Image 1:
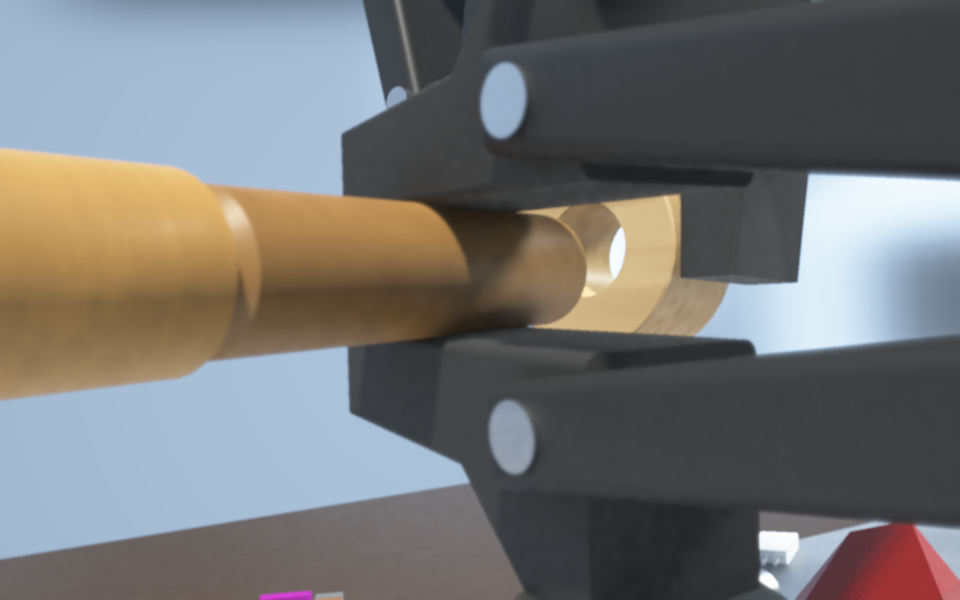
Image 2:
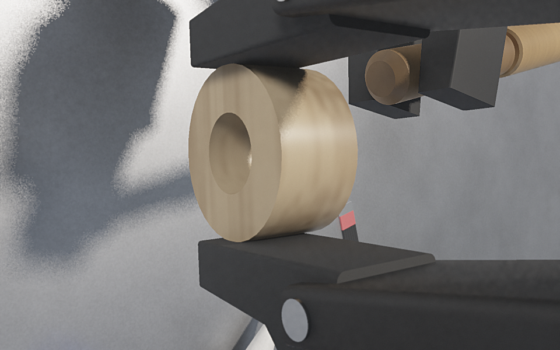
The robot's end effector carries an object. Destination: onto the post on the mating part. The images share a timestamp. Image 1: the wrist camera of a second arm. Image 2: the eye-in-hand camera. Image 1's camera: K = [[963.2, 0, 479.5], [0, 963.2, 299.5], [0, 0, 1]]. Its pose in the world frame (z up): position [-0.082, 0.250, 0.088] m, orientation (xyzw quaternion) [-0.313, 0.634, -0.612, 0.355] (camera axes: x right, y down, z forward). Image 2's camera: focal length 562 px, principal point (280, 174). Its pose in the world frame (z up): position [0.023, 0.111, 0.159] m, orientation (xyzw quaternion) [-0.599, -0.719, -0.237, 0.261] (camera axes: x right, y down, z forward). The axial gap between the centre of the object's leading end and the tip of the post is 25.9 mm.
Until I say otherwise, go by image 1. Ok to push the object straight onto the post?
Not yet. Swing the object's back end 3.7° toward the top of the picture and 11.5° to the far side, pivoting on its leading end. Move the object 2.4 mm toward the bottom of the picture and 8.5 mm to the near side. Then guide it straight on.
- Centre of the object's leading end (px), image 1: (584, 248)
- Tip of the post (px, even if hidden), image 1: (546, 270)
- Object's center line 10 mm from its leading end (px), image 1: (630, 254)
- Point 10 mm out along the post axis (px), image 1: (590, 269)
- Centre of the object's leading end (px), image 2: (302, 151)
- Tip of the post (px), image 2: (380, 79)
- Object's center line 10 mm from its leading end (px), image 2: (250, 152)
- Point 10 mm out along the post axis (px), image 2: (345, 86)
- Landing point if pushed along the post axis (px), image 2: (399, 121)
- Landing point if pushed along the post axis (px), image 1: (472, 245)
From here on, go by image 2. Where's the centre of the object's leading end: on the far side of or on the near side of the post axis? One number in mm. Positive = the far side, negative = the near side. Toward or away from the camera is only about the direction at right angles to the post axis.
-2.0
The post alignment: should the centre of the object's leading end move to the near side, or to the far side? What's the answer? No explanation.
Far side
